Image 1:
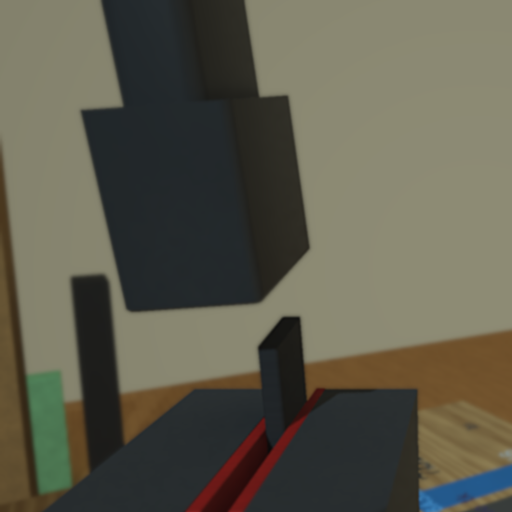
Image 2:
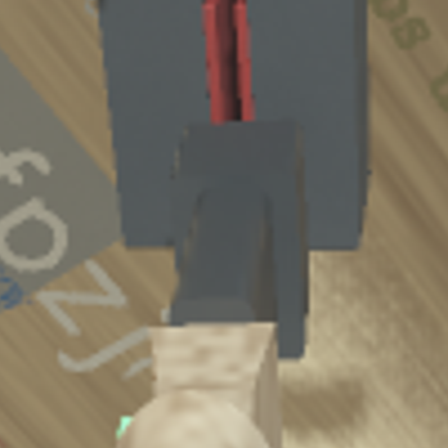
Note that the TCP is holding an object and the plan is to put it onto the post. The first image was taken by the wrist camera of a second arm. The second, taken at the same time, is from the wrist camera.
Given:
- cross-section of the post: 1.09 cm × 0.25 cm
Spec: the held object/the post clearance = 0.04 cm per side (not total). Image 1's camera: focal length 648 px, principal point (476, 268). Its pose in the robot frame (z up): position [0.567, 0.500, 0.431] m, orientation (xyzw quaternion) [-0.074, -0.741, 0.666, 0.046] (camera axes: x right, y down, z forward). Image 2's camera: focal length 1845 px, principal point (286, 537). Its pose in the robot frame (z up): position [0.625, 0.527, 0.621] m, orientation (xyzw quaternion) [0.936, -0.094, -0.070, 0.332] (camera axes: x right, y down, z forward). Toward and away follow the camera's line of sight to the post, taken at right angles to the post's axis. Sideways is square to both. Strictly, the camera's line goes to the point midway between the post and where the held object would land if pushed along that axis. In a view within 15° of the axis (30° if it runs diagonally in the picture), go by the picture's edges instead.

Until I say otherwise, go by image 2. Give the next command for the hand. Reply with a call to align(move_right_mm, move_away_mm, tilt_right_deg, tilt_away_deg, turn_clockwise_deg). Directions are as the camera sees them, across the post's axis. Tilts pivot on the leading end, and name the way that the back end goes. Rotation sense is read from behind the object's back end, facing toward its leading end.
align(-2.6, 4.6, -3, 2, 1)
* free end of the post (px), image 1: (280, 330)
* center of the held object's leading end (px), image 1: (230, 276)
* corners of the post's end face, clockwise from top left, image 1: (282, 315), (301, 315), (277, 348), (256, 348)
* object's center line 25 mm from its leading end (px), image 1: (190, 52)
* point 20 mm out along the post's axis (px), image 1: (265, 171)
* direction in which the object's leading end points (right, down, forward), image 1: [0.07, 0.96, 0.28]
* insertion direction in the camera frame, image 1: [0.00, 0.96, 0.28]
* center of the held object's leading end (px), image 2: (248, 210)
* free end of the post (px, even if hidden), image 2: (224, 213)
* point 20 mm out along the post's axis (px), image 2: (202, 271)
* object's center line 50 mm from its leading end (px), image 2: (219, 382)
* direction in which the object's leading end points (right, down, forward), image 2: [0.04, -0.49, 0.87]
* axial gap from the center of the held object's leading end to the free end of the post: 8 mm
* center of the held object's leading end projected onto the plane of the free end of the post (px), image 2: (256, 189)
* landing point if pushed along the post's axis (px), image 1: (237, 340)
